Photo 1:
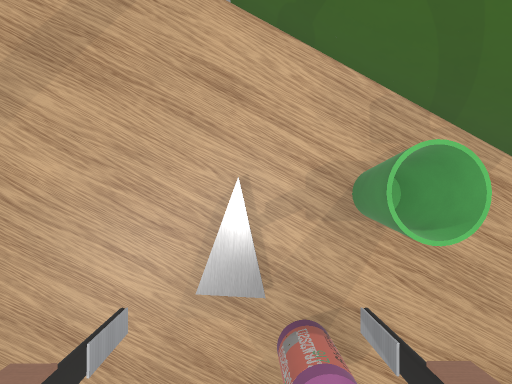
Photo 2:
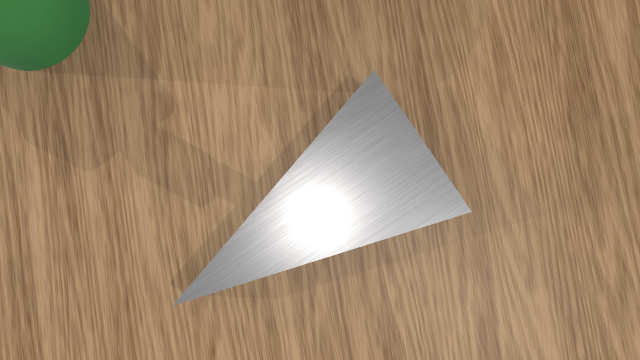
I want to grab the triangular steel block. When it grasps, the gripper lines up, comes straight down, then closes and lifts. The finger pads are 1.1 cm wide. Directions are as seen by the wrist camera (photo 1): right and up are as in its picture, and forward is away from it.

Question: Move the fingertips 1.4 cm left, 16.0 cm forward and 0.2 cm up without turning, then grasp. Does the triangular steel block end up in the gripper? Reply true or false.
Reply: true
